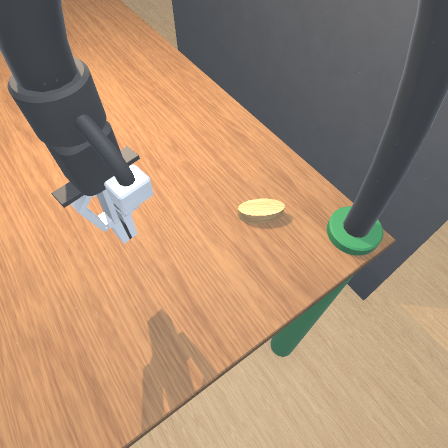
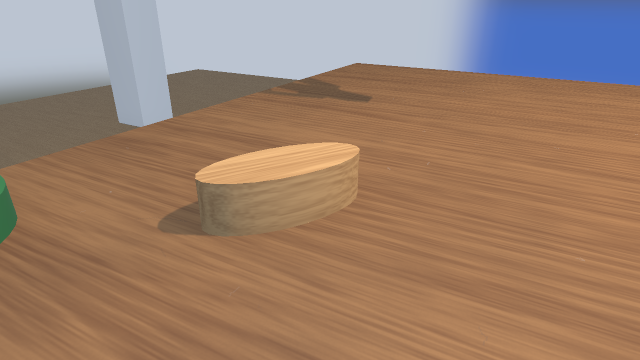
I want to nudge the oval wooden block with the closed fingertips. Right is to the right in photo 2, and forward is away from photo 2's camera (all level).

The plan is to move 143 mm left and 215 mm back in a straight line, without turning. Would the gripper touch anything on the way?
No
